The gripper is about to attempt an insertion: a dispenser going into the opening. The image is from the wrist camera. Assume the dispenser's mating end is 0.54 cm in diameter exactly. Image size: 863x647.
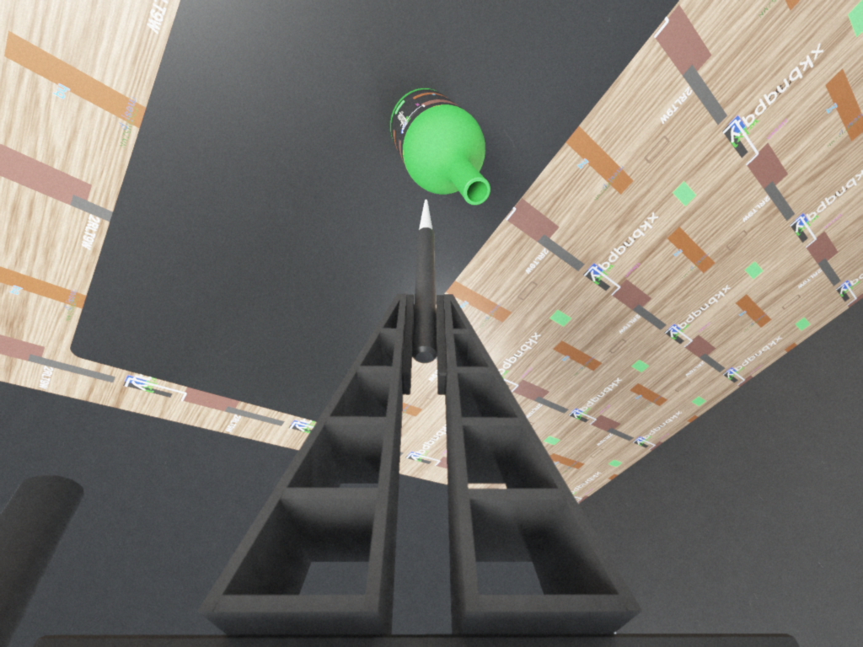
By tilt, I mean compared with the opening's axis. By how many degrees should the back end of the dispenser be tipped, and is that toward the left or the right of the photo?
11°, toward the right.
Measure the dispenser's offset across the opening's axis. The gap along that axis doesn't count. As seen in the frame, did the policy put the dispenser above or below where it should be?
Below
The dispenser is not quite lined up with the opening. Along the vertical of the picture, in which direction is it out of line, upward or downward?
Downward
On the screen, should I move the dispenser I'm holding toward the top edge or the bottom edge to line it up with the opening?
top
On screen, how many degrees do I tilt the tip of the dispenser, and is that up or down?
3°, down
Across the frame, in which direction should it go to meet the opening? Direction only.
right
